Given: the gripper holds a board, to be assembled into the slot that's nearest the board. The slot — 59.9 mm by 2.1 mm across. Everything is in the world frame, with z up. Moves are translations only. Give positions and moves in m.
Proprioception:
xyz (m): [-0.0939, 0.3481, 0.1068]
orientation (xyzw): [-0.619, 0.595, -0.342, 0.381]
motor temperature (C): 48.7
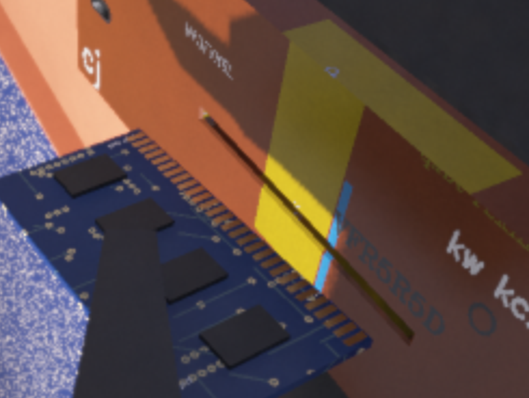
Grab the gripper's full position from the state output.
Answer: [-0.0939, 0.3481, 0.1068]
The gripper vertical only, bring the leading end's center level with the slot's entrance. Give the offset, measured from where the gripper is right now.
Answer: [0.0000, 0.0000, -0.0117]
